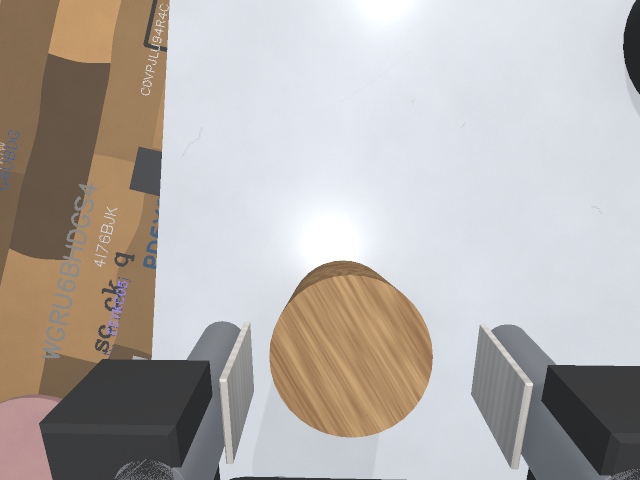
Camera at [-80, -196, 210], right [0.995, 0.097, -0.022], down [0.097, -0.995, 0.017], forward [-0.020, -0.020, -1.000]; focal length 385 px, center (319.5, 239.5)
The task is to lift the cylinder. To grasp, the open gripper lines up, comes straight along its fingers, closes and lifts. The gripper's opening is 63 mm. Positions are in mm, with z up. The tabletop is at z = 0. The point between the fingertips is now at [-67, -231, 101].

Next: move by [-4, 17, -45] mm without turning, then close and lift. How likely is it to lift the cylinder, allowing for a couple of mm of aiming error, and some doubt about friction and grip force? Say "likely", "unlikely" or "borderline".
borderline

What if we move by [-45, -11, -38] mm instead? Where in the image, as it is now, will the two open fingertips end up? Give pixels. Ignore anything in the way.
[153, 342] and [315, 344]

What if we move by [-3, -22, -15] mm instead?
[245, 409] and [439, 412]

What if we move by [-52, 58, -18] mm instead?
[124, 150] and [313, 150]

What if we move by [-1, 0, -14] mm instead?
[258, 343] and [455, 345]
